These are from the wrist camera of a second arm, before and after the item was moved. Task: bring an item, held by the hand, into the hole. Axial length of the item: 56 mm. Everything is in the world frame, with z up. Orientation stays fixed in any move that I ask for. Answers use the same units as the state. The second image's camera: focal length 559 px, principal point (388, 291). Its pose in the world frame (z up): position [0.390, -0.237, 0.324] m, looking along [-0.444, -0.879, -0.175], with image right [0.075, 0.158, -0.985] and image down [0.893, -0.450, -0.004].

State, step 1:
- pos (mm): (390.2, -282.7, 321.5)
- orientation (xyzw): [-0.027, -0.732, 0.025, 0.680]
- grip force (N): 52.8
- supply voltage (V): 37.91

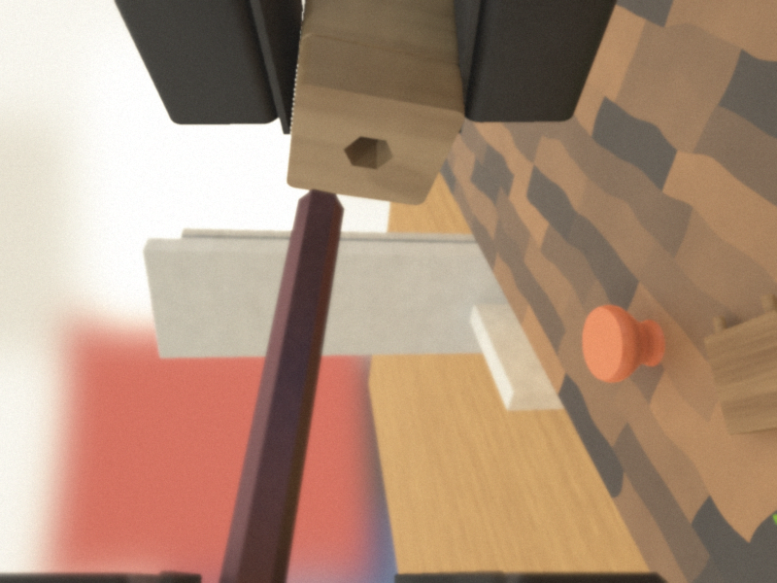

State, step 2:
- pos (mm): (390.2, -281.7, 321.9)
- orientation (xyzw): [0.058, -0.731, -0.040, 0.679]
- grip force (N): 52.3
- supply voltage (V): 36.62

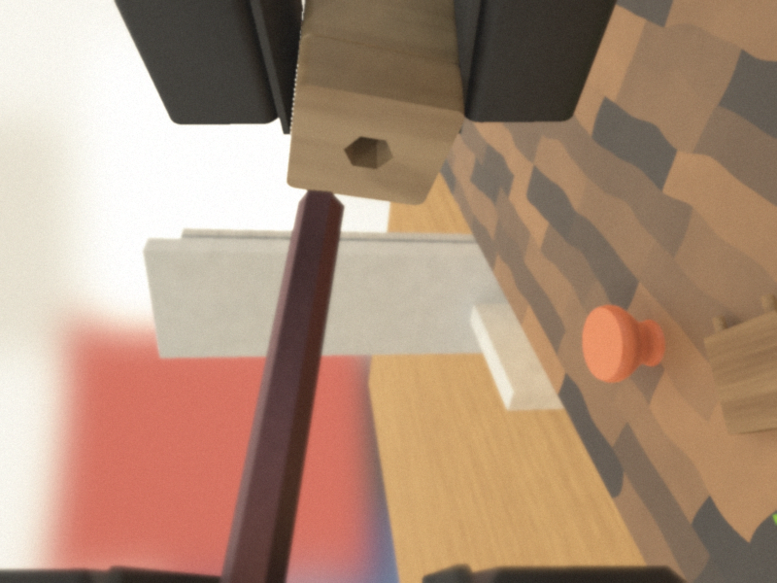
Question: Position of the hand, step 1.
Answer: (390.2, -282.7, 321.5)
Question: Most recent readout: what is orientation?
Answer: [0.058, -0.731, -0.040, 0.679]
